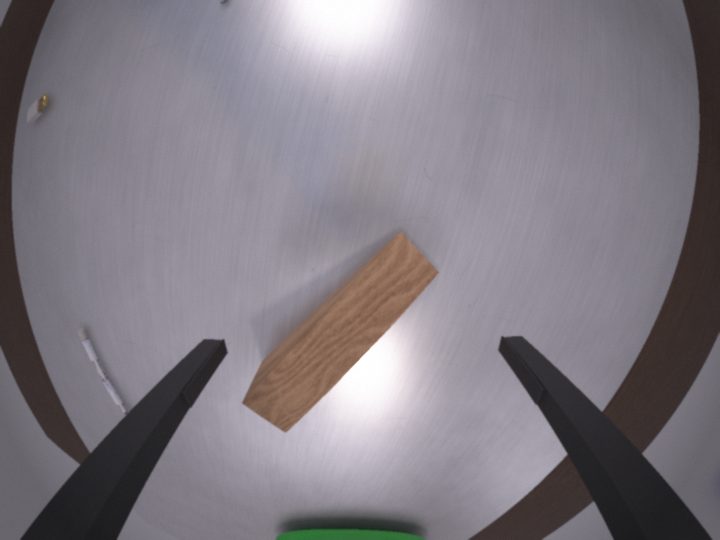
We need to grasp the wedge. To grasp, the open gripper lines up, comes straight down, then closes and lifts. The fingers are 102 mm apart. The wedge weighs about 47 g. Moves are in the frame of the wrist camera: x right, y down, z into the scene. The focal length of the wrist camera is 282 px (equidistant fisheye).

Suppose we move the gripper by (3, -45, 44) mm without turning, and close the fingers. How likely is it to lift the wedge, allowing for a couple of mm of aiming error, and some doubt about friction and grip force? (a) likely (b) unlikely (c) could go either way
b

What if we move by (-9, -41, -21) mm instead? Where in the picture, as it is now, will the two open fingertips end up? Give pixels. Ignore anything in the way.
(171, 230) and (507, 223)

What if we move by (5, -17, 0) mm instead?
(235, 301) and (513, 297)

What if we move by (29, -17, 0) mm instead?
(298, 304) and (559, 296)

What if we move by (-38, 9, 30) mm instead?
(190, 342) and (390, 350)
